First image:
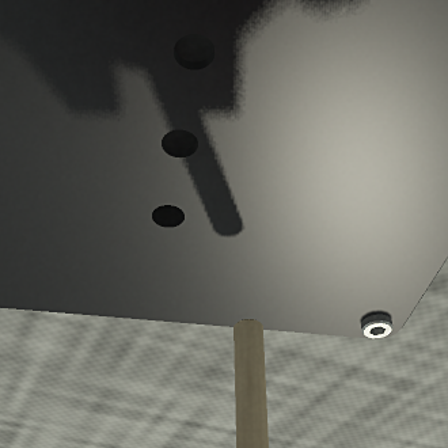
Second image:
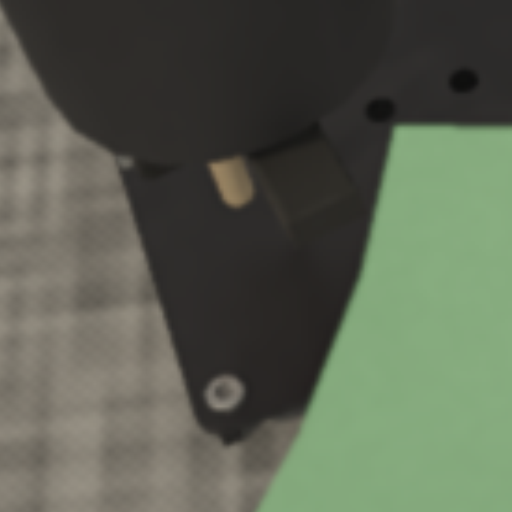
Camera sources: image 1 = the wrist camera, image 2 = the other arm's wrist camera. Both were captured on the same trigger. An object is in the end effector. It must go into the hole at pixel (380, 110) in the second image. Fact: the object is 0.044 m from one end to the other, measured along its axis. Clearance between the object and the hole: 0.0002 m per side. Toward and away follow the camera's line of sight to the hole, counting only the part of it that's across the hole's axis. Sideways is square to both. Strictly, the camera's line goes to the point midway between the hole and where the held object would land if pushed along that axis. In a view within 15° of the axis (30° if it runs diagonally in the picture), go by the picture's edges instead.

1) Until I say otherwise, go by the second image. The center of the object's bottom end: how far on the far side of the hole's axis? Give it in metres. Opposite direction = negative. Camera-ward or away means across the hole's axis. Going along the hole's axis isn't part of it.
-0.0149

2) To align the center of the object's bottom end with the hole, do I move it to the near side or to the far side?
far side
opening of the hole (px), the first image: (179, 144)
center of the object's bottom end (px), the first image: (248, 325)
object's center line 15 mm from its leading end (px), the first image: (251, 408)
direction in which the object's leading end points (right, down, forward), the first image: [0.00, -0.85, 0.52]
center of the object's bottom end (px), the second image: (238, 194)
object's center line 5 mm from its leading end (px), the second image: (231, 176)
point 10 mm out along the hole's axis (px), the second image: (370, 75)
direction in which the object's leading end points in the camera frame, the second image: [0.03, 0.54, 0.84]
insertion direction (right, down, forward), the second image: [0.03, 0.54, 0.84]
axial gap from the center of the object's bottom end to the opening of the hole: 0.0112 m
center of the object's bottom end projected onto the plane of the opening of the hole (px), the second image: (253, 231)
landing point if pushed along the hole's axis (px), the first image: (246, 270)

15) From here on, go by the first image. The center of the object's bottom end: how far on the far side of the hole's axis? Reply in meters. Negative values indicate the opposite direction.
0.0279
